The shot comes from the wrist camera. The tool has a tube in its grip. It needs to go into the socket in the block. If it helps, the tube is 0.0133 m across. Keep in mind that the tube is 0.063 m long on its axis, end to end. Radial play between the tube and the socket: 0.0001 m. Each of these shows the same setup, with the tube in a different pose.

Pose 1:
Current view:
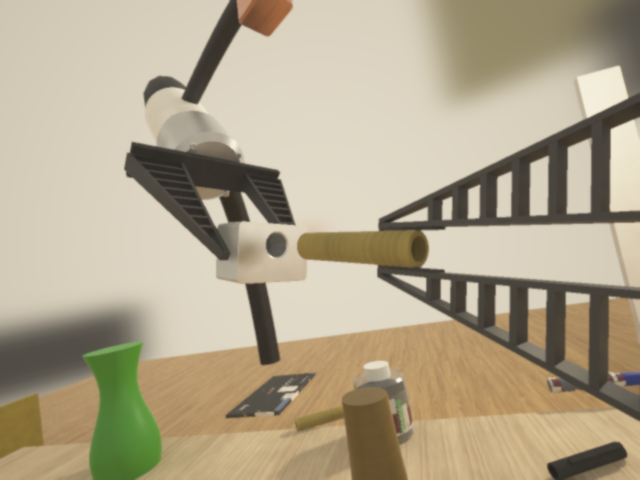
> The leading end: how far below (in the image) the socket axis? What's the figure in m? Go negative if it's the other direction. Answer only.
0.0000
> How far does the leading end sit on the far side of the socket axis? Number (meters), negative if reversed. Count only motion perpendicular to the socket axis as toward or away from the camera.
0.0000
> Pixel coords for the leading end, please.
(307, 246)
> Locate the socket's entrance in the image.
(277, 245)
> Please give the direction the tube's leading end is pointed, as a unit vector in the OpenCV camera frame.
[-0.65, 0.00, 0.76]

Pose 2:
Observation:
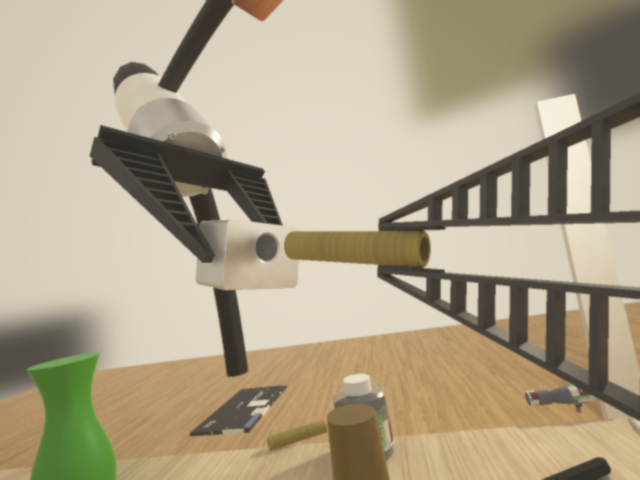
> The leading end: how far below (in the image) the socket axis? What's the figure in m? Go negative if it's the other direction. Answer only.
-0.0015
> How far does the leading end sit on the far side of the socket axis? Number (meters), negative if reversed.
0.0039
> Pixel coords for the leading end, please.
(293, 245)
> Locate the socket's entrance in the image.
(267, 247)
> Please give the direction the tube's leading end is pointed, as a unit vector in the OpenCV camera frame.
[-0.79, -0.01, 0.61]

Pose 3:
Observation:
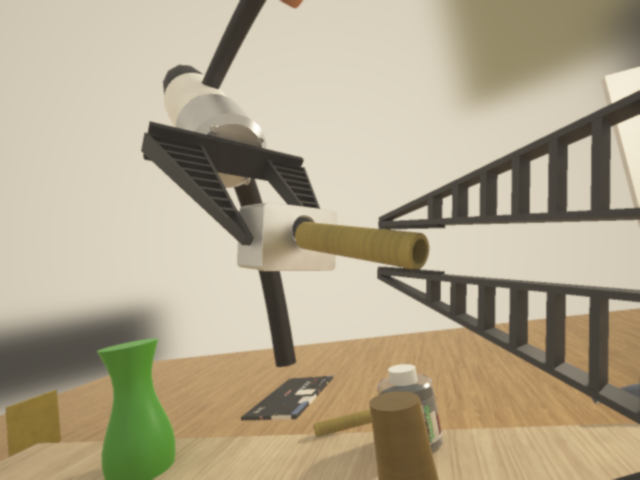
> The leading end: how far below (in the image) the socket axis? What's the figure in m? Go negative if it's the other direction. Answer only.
0.0026
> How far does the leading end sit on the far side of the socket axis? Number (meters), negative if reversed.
-0.0019
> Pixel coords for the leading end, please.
(305, 235)
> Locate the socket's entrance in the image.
(304, 230)
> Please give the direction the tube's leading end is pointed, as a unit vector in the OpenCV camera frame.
[-0.67, -0.10, 0.74]

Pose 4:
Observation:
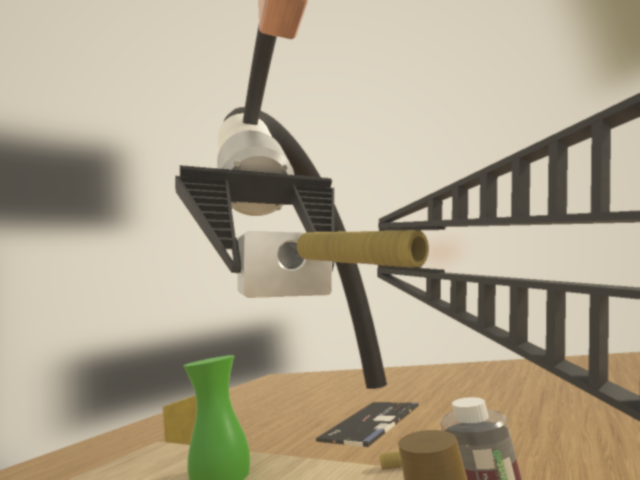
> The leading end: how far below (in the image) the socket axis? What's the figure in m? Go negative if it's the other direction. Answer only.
-0.0035
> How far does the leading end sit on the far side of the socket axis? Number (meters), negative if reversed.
0.0073
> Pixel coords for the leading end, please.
(307, 246)
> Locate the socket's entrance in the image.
(291, 255)
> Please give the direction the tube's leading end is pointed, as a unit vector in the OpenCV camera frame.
[-0.65, 0.00, 0.76]

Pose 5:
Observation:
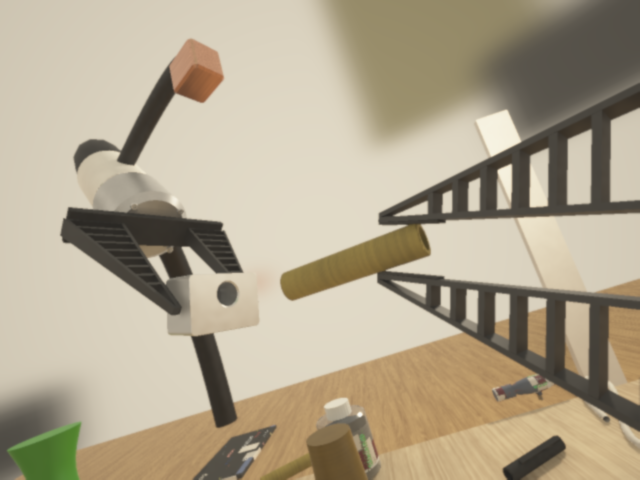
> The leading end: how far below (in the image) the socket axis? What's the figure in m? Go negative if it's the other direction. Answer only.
-0.0006
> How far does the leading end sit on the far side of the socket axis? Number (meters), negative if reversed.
-0.0064
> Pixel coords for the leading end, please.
(289, 286)
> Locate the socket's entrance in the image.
(228, 293)
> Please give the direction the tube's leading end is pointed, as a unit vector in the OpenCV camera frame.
[-0.82, 0.34, 0.46]

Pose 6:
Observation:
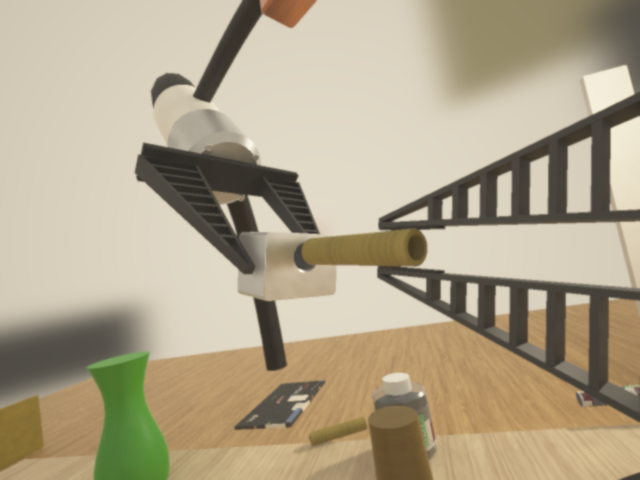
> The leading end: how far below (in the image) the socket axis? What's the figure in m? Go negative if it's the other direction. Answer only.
-0.0030
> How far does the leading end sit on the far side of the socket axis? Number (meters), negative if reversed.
0.0022
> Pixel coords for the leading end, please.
(313, 251)
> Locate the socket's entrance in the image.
(305, 257)
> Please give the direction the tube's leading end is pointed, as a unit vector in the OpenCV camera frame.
[-0.59, 0.05, 0.81]

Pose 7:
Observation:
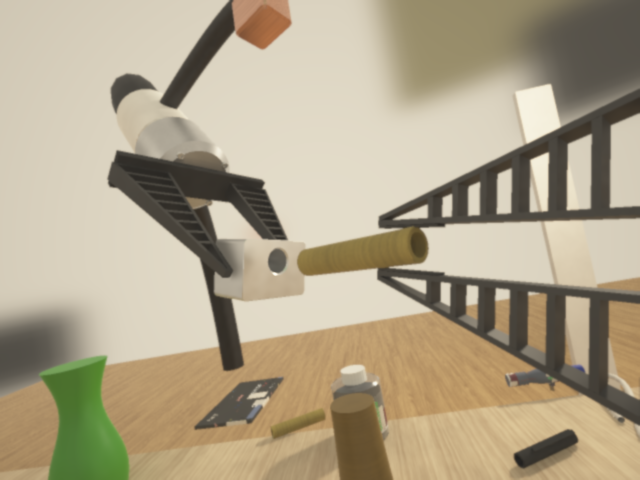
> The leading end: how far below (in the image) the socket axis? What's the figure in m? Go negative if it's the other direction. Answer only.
-0.0005
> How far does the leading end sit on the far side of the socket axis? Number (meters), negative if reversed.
-0.0052
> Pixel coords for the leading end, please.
(308, 262)
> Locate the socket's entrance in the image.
(278, 261)
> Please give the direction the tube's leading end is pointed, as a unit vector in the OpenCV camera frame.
[-0.64, 0.15, 0.75]

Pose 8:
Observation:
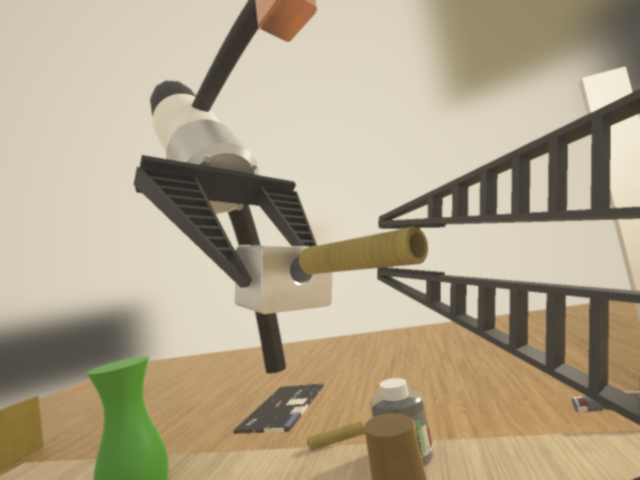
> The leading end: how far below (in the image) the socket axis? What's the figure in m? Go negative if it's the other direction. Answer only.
-0.0048
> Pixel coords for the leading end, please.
(310, 260)
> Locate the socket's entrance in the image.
(301, 269)
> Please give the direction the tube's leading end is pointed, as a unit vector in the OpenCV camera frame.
[-0.62, 0.13, 0.77]
